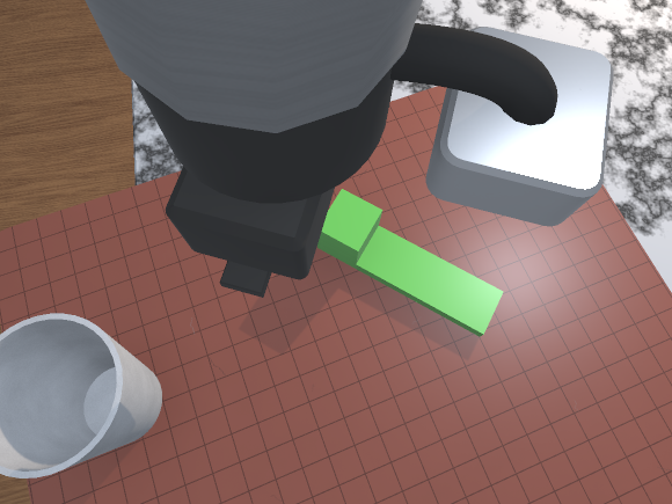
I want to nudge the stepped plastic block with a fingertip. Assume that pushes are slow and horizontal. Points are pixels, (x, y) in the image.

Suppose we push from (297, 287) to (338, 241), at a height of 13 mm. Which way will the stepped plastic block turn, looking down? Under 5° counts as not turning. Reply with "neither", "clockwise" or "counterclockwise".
clockwise
